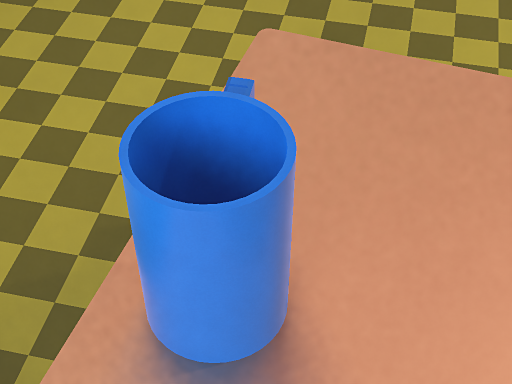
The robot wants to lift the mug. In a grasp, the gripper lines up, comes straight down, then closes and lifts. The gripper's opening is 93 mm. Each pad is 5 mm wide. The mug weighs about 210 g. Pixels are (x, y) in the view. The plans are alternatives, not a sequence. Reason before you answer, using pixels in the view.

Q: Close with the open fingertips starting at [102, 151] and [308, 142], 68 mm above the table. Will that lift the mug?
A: Way in: clear.
The fingers overlap it by 33 mm from their tips.
Width at the pads: 21 mm
Once gripped, the pads press on it head-on.
Weight: about 210 g
Center of mass: [216, 229], 28 mm horizontally from the middle of where it's gripped
The pads can hold that.
Answer: Yes.

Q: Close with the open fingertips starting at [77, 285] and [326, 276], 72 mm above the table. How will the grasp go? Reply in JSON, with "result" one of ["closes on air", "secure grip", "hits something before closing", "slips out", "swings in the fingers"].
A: Way in: clear.
Between the pads: nothing. They close 6 mm to the side of it.
Answer: {"result": "closes on air"}

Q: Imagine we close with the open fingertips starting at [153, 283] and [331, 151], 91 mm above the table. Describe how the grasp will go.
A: Way in: clear.
The fingers overlap it by 10 mm from their tips.
They meet a corner or a slope.
That's too steep for friction to hold.
Answer: It slips out as the fingers close.

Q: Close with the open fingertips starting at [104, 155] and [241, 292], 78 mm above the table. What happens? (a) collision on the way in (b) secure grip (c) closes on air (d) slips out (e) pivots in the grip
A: Way in: clear.
The fingers overlap it by 23 mm from their tips.
They meet a corner or a slope.
That's too steep for friction to hold.
Answer: d

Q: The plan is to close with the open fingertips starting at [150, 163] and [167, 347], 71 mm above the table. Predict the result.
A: Way in: a finger hits the mug at [147, 108].
Answer: A finger hits the mug on the way in.

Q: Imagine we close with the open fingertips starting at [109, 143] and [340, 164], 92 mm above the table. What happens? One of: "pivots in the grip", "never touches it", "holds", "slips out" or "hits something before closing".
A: Way in: clear.
The fingers overlap it by 9 mm from their tips.
Width at the pads: 67 mm
Once gripped, the pads press on it about 10° from head-on.
Weight: about 210 g
Center of mass: [216, 229], 2 mm horizontally from the middle of where it's gripped
The pads can hold that.
Answer: holds

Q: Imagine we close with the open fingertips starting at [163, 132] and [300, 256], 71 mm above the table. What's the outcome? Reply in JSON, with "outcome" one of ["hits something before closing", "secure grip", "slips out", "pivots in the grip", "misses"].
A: Way in: clear.
The fingers overlap it by 31 mm from their tips.
Width at the pads: 66 mm
Once gripped, the pads press on it about 20° from head-on.
Weight: about 210 g
Center of mass: [216, 229], 4 mm horizontally from the middle of where it's gripped
The pads can hold that.
Answer: {"outcome": "secure grip"}

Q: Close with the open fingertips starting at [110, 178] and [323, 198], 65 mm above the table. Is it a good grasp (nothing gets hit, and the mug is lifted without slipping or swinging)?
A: Way in: clear.
The fingers overlap it by 36 mm from their tips.
Width at the pads: 63 mm
Once gripped, the pads press on it about 20° from head-on.
Weight: about 210 g
Center of mass: [216, 229], 6 mm horizontally from the middle of where it's gripped
The pads can hold that.
Answer: Yes.
